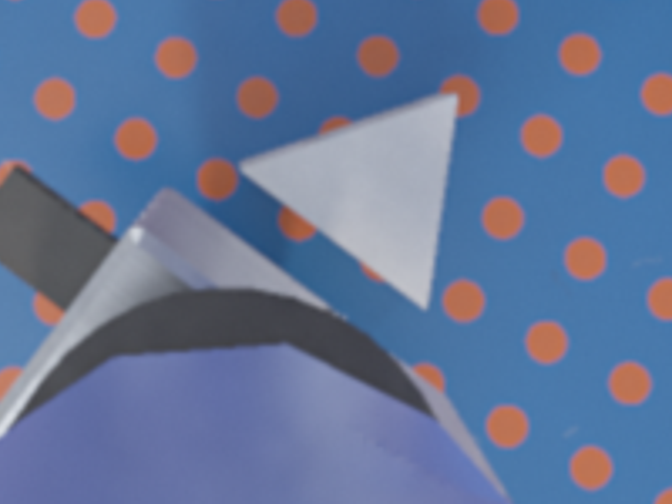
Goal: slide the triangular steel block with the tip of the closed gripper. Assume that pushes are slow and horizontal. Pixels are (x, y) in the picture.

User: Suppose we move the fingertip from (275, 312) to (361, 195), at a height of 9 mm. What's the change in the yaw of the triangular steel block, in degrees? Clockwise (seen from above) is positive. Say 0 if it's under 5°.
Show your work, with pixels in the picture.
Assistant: In the picture, it goes mostly up.
The center of mass is at (369, 186).
The push's line passes through the center of mass.
Pushing up, through the center of mass, slides it with almost no turn.
Answer: 0
